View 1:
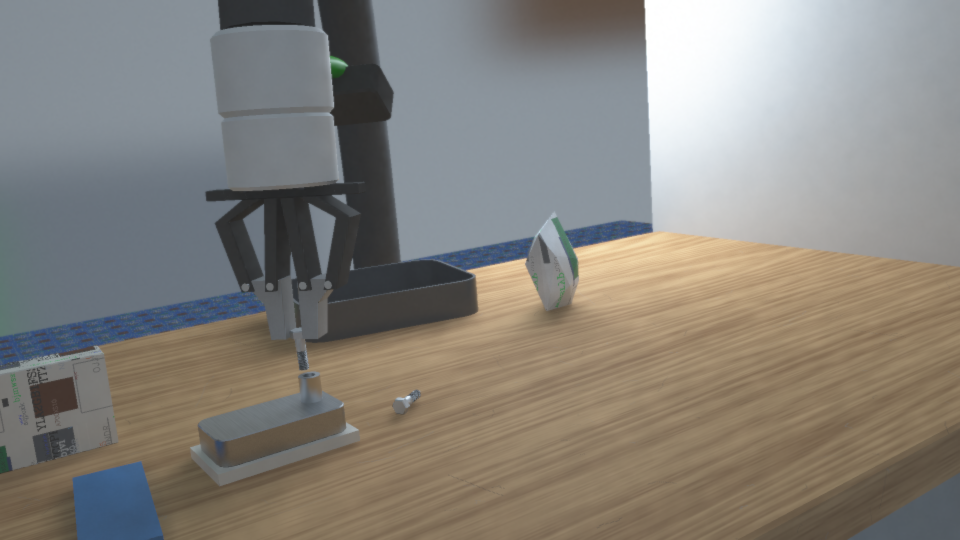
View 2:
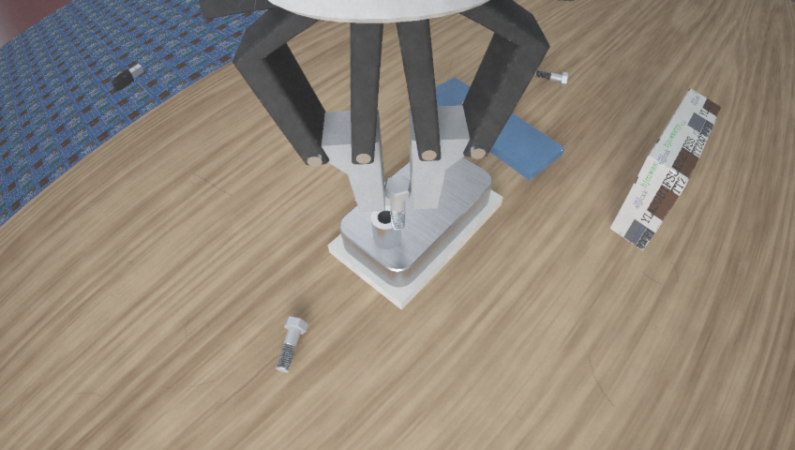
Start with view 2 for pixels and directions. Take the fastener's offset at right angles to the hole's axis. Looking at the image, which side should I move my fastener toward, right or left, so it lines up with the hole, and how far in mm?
Left, 4.9 mm

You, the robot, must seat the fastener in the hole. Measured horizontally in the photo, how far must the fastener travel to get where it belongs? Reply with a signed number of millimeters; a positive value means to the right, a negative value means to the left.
-4.9 mm

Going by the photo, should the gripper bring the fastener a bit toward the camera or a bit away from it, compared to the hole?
A bit away from the camera, 5.8 mm.

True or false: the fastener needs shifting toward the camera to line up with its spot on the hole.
False

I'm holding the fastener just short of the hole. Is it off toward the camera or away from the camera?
It's off toward the camera.
